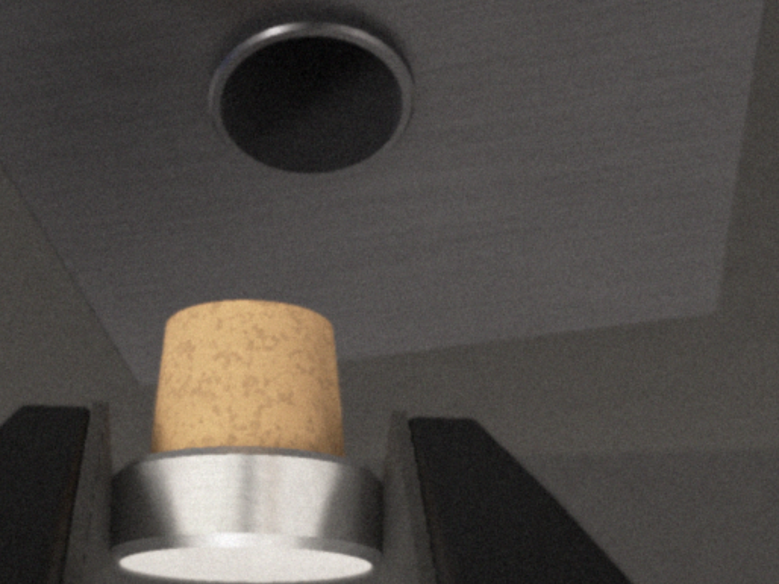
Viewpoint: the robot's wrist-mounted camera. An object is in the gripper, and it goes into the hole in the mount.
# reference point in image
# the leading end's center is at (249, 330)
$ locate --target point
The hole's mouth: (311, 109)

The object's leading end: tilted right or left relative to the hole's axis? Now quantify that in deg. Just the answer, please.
1° right
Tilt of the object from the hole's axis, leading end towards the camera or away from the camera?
Towards
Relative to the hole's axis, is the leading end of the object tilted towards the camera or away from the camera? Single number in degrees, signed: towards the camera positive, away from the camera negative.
16
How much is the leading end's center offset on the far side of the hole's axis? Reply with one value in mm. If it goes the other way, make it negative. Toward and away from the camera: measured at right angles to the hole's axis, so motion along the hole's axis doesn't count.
4.0
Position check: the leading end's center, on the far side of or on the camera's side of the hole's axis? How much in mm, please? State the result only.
4.0 mm to the far side
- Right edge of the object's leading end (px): (332, 331)
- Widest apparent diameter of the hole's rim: 183 px
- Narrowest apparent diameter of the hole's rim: 137 px
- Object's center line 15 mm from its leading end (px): (247, 480)
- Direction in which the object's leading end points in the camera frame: [0.01, -0.99, 0.15]
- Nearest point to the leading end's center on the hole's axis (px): (313, 305)
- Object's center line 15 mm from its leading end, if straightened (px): (247, 464)
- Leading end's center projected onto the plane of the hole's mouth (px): (252, 137)
